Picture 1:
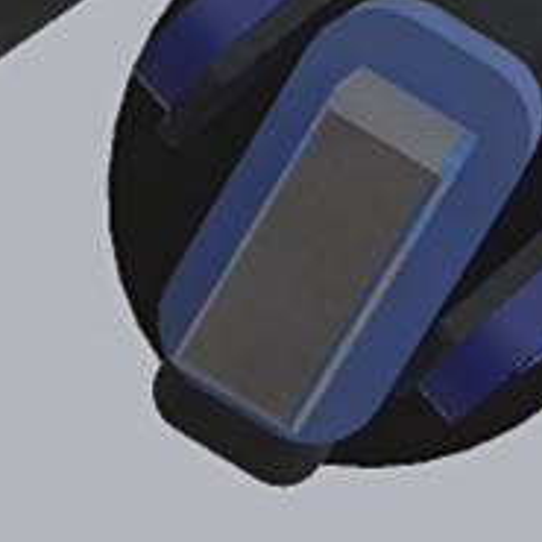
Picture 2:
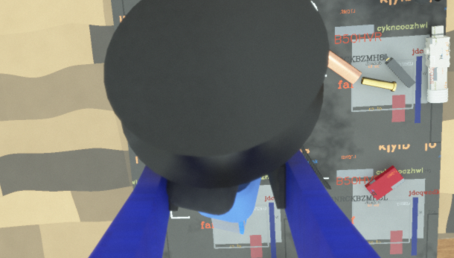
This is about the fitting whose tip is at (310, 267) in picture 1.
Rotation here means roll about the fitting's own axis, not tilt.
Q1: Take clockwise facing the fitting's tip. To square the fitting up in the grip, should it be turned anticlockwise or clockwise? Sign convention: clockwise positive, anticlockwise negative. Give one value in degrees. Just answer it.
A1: 16

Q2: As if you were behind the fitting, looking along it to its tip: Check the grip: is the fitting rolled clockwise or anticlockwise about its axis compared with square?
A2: Clockwise

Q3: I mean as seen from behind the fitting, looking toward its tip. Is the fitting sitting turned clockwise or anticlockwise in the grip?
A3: Clockwise

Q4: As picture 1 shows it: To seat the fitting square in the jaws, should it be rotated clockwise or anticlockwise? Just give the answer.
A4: Clockwise

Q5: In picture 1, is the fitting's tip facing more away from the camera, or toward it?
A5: Toward

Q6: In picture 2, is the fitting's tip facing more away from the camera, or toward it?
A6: Away
